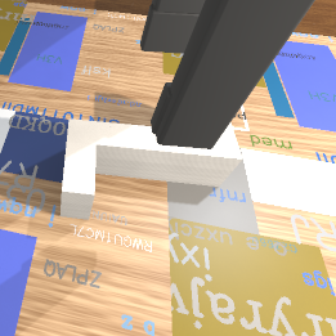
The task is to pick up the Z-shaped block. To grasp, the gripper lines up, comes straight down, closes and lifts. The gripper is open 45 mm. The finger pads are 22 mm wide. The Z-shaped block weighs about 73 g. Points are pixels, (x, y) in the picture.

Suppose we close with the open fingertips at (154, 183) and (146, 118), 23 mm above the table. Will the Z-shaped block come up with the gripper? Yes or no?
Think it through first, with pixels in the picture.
Way in: clear.
The fingers overlap it by 9 mm from their tips.
Width at the pads: 15 mm
Once gripped, the pads press on it head-on.
Weight: about 73 g
Center of mass: (144, 153), 2 mm horizontally from the middle of where it's gripped
The pads can hold that.
Answer: Yes
